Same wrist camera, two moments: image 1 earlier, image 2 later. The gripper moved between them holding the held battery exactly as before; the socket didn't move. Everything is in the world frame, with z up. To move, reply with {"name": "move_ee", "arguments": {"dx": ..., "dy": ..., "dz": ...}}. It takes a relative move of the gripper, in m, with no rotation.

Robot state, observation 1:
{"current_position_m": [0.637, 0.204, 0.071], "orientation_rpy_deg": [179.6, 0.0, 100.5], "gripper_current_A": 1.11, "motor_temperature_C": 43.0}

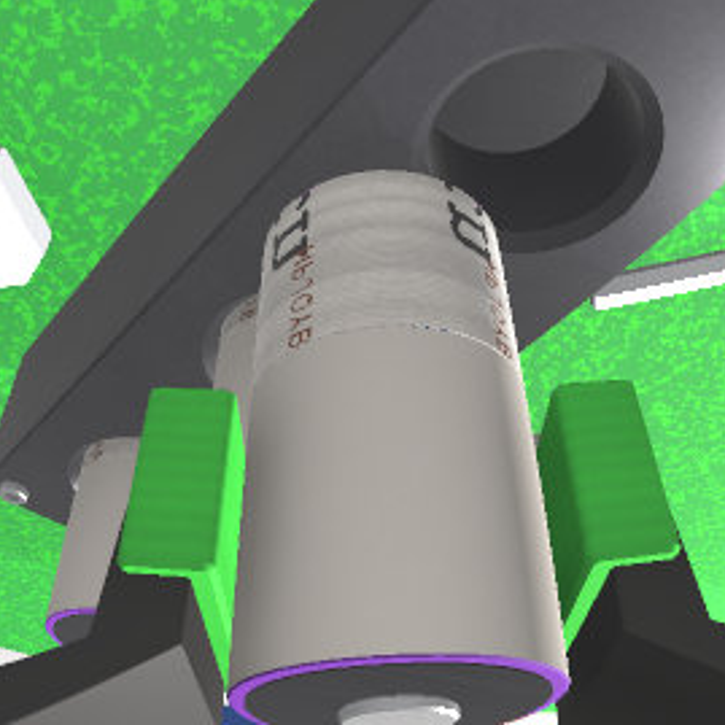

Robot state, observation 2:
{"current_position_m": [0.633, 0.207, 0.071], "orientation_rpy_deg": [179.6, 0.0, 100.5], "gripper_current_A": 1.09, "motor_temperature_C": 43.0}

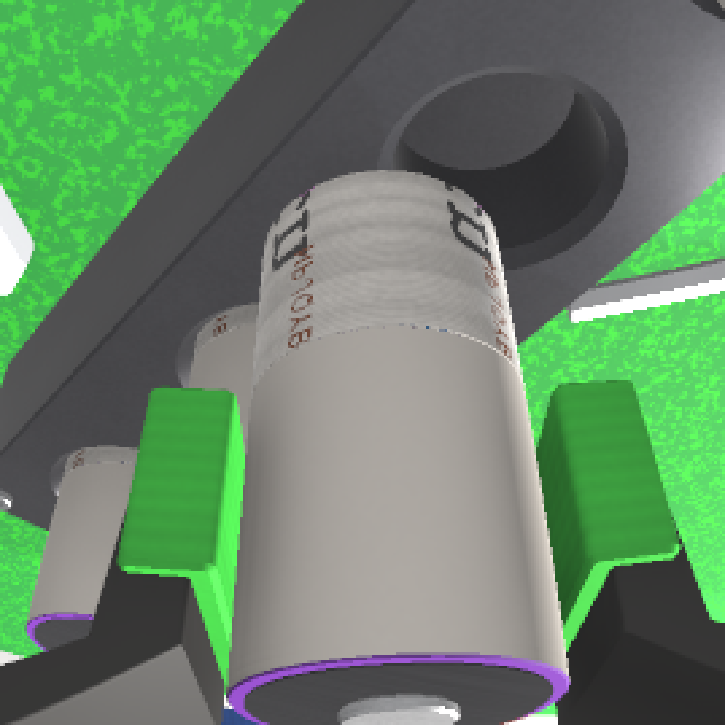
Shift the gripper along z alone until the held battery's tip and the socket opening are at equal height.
{"name": "move_ee", "arguments": {"dx": 0.000, "dy": 0.000, "dz": -0.010}}
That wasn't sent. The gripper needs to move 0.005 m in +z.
{"name": "move_ee", "arguments": {"dx": 0.000, "dy": 0.000, "dz": 0.005}}
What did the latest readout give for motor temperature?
43.0 C
